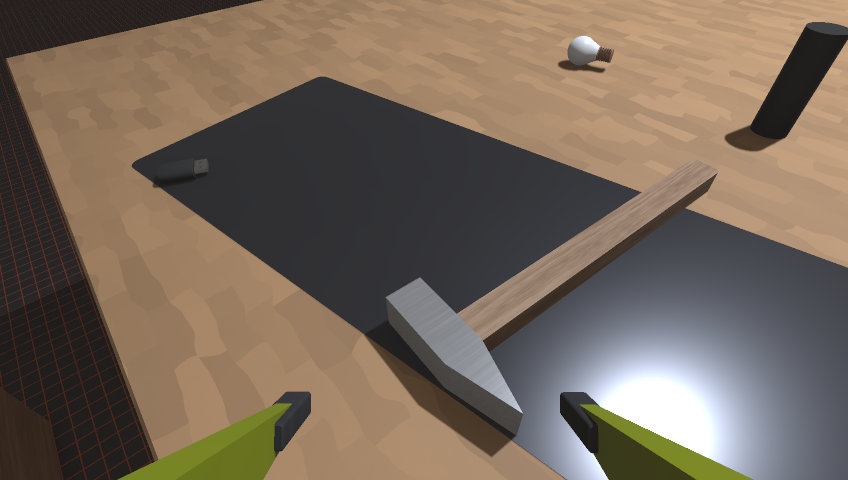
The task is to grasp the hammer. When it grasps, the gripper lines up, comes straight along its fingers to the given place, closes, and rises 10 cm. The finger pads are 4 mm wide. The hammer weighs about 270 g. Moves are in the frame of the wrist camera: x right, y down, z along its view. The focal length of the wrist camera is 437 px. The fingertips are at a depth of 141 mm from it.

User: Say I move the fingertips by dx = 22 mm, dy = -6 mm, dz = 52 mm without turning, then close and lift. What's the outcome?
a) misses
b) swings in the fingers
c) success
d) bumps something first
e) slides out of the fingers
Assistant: a

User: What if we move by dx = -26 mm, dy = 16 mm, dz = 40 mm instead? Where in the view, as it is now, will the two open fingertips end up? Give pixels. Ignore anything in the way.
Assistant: (273, 404) and (466, 405)

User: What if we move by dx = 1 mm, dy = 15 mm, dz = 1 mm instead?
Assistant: (316, 445) and (562, 447)

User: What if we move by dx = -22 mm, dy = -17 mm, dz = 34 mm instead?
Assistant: (277, 328) and (477, 328)
